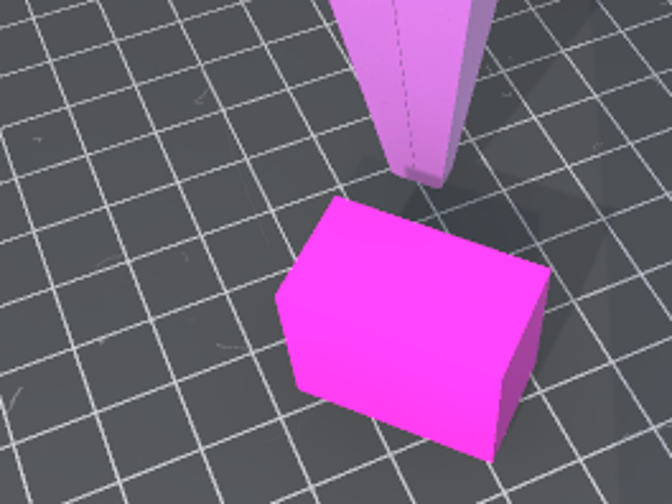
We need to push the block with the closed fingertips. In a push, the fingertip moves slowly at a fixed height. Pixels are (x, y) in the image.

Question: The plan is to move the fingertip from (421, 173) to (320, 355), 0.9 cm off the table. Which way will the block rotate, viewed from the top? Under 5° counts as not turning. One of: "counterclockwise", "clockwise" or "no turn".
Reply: counterclockwise
